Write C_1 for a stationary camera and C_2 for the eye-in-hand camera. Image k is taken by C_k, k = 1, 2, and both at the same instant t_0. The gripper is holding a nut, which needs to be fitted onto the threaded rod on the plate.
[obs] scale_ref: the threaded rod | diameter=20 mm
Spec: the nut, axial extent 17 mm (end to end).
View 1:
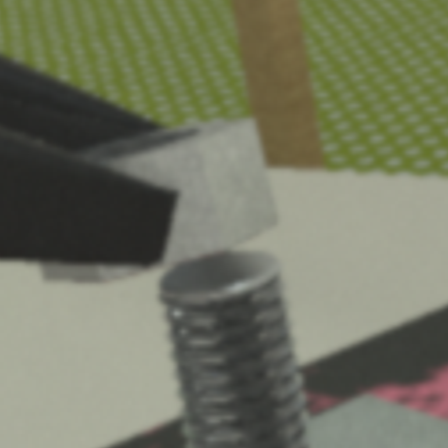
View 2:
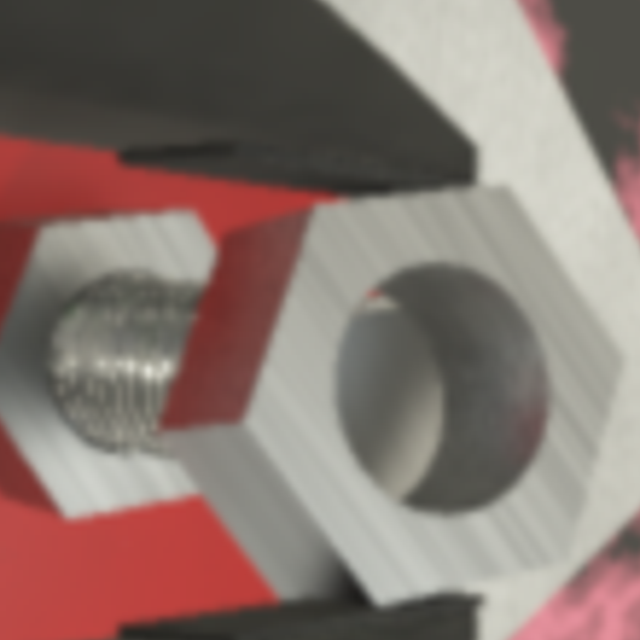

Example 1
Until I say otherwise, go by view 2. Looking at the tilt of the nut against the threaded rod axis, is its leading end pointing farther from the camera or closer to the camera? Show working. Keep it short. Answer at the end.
If it were straight, the nut would be seen about 35° from end-on
It's seen about 30° from end-on
Its tail end leans 35 - 30 = 5° closer to the camera, so its leading end points farther from the camera
Answer: Farther

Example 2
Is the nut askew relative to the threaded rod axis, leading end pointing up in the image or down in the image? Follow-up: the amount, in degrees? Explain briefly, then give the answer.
Leading end at x=342, y=401
10 mm back along its center line: x=401, y=394
If it were straight, that would be at x=409, y=412
The difference has a component of 16.6 px up in the image
At about 11.87 px/mm, that's 16.6 / 11.87 = 1.4 mm
Its tail end leans asin(1.4 / 10) = 8° that way, so its leading end points down in the image
Answer: Down, 8°

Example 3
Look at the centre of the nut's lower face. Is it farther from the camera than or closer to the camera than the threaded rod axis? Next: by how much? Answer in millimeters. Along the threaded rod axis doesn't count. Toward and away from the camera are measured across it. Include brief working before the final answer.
View 2: leading end at x=342, y=401, threaded rod at x=391, y=405
View 1: leading end at x=162, y=252, threaded rod at x=218, y=270
Let g be the gap along the axis, d the offset away from view 2's camera, and s the offset downward in view 2
s ≈ 0.4 mm
In view 2 it looks -4.3 mm out along the axis: 0.59 g + 0.81 d = -4.3
In view 1 it looks 4.2 mm out along the axis: 0.95 g - 0.08 d - 0.3 s = 4.2
Solving: g = 3.9 mm, d = -8.1 mm
Answer: Closer, 8.1 mm
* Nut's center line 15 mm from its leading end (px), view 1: x=138, y=158
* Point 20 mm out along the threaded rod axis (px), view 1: x=196, y=147
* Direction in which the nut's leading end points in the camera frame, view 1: [0.21, 0.96, 0.16]
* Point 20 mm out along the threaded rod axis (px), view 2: x=529, y=427
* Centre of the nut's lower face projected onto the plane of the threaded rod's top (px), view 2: x=318, y=397
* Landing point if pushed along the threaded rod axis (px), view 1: x=167, y=276

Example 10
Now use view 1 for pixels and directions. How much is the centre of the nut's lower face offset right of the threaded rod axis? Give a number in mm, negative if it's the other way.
-7.9
